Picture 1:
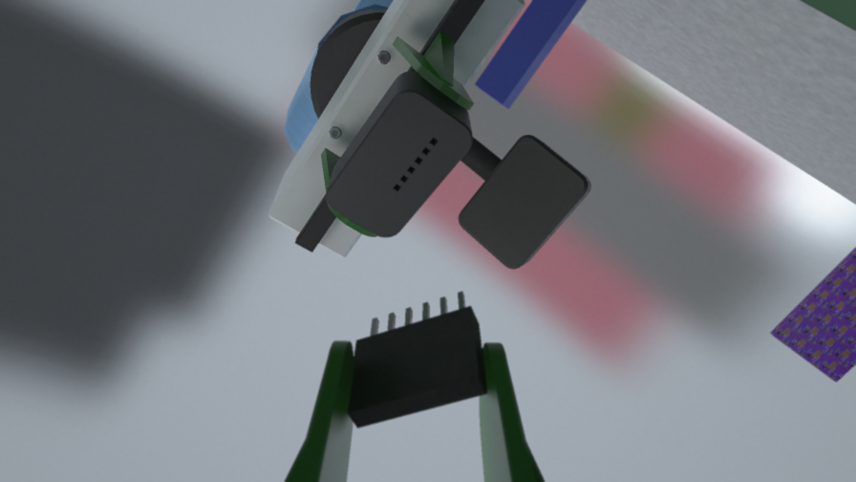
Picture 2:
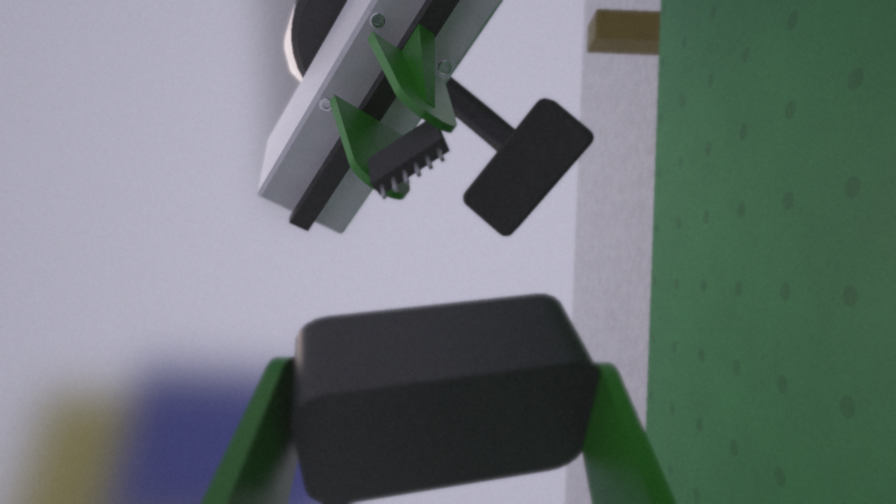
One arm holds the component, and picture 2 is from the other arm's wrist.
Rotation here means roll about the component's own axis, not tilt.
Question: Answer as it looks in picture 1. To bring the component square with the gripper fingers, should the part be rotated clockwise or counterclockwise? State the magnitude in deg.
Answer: 23° clockwise
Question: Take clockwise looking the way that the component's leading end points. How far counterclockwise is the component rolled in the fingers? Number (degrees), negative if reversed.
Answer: 23
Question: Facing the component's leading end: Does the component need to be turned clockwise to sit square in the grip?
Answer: no
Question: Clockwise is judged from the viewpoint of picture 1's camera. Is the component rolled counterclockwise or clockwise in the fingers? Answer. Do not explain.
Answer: counterclockwise
